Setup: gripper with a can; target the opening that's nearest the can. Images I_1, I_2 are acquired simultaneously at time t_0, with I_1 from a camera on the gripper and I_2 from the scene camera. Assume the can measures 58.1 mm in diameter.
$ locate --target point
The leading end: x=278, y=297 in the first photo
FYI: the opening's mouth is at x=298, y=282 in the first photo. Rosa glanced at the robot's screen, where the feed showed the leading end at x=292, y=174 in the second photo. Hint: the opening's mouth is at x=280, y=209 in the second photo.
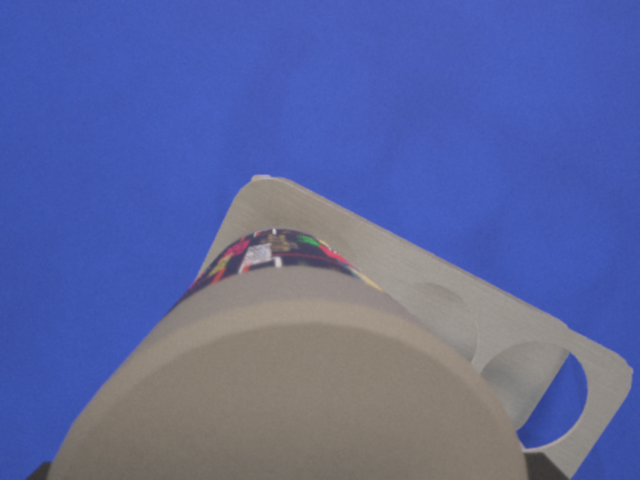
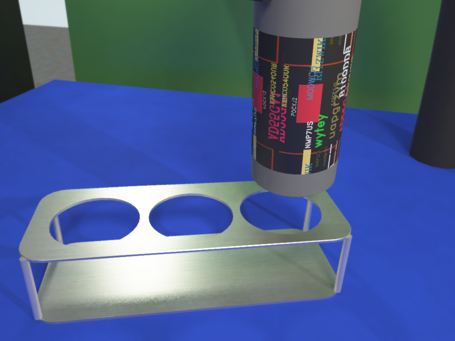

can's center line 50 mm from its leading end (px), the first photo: x=281, y=336
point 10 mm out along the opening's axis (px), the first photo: x=298, y=288
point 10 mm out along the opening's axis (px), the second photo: x=281, y=197
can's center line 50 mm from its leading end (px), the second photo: x=297, y=108
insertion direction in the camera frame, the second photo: [-0.03, 0.89, 0.46]
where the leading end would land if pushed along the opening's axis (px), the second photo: x=288, y=207
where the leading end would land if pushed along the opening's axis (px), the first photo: x=283, y=281
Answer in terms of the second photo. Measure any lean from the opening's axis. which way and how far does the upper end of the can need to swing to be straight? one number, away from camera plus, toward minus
+6°
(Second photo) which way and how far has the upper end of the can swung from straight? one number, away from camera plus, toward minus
-6°
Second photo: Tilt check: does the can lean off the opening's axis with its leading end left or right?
right
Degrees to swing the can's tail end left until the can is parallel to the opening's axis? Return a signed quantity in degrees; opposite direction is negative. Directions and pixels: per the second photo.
-2
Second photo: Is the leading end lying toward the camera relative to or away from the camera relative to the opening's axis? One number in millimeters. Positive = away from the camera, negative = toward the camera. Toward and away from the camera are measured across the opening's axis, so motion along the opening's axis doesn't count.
4.7
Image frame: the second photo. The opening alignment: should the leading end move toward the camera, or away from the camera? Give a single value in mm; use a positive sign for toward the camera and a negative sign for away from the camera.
4.7
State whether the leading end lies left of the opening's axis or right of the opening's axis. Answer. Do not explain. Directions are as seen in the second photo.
right
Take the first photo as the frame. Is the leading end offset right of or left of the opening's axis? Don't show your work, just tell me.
left
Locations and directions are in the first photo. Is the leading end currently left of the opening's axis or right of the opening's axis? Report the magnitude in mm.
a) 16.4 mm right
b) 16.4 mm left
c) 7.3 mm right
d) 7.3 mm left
d
